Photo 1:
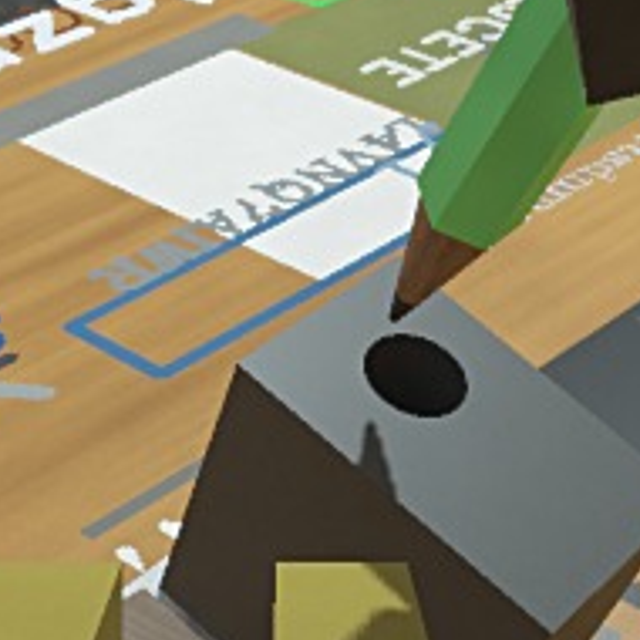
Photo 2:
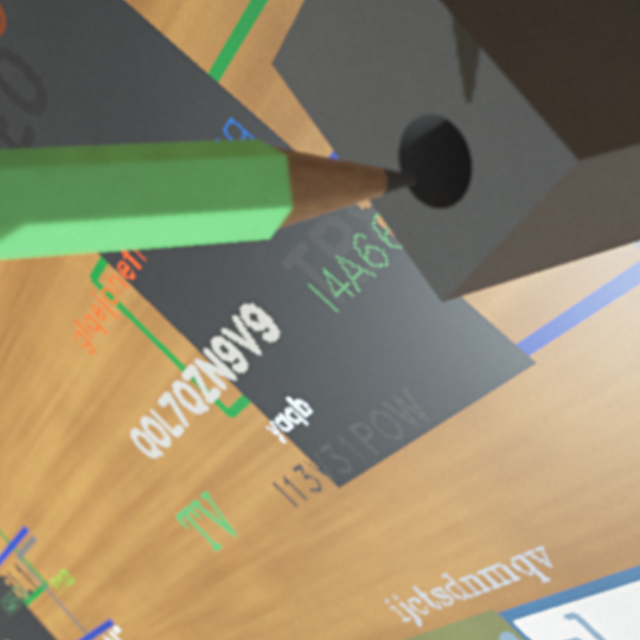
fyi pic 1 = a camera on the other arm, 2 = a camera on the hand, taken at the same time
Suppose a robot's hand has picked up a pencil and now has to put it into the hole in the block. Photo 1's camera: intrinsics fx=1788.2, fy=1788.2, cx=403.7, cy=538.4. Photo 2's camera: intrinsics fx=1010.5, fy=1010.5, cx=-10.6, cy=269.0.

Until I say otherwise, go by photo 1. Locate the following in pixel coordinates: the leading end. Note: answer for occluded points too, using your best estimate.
(393, 318)
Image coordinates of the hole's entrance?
(415, 375)
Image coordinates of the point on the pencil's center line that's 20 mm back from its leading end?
(469, 200)
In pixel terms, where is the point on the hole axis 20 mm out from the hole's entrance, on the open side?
(478, 243)
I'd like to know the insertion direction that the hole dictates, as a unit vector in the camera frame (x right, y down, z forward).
[-0.30, 0.58, 0.76]
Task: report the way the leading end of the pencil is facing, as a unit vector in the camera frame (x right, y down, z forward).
[-0.36, 0.45, 0.82]
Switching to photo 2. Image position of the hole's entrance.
(433, 161)
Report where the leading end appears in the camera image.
(413, 179)
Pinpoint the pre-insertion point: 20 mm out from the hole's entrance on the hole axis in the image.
(298, 196)
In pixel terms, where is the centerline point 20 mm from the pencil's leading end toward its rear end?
(261, 188)
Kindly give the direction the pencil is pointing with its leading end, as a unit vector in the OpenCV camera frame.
[0.95, -0.08, 0.31]
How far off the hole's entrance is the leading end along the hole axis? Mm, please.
7.9 mm
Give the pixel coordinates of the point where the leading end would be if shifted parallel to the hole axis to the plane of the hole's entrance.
(466, 165)
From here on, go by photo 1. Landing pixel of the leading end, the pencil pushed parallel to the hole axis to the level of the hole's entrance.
(371, 368)
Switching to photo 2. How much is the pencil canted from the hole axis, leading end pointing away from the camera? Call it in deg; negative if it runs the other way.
0
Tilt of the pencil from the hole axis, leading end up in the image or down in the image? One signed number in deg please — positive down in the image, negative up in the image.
9
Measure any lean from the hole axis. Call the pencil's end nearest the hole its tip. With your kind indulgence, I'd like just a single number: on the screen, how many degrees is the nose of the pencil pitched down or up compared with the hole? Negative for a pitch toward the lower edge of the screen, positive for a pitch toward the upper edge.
-9°
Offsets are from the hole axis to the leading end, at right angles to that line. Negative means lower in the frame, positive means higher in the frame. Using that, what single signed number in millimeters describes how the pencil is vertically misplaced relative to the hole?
-1.4 mm
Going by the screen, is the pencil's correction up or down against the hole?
The correction is up on the screen.
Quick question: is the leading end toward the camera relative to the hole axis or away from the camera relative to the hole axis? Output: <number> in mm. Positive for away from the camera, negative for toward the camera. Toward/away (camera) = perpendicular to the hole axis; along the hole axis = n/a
-4.8
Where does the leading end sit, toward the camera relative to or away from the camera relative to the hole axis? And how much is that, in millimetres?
toward, 4.8 mm
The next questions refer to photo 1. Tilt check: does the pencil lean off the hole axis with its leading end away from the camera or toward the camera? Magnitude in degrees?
away, 7°
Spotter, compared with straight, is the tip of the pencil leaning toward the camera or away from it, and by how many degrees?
Away from the camera, 7°
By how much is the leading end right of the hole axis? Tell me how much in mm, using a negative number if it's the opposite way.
-4.6
